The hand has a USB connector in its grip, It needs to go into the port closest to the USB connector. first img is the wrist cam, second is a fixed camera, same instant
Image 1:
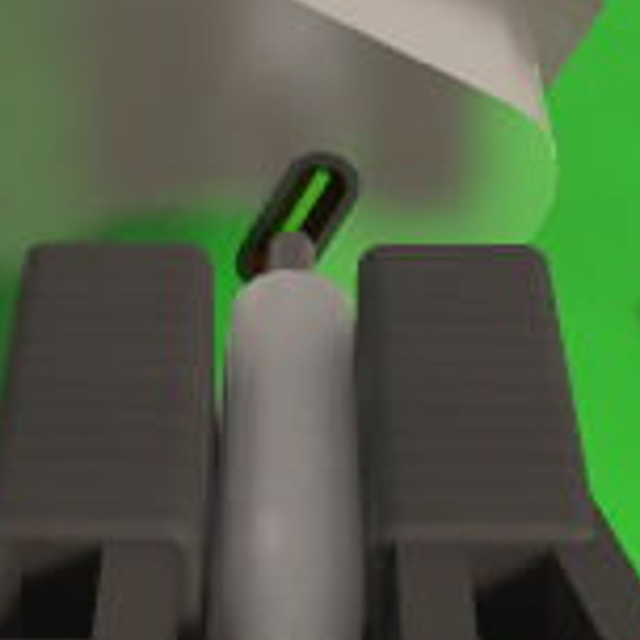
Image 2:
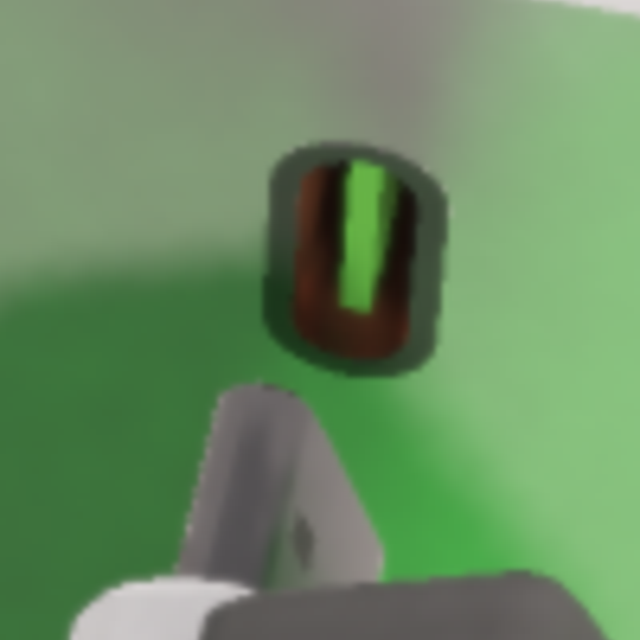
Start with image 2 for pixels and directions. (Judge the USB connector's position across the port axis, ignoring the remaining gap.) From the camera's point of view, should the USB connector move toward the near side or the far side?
Toward the near side.

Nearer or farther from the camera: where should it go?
nearer

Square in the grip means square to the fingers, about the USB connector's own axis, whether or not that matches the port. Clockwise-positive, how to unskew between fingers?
-8°

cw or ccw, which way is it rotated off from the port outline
ccw

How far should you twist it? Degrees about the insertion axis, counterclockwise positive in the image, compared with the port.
-20

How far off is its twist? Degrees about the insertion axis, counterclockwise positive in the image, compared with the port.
+20
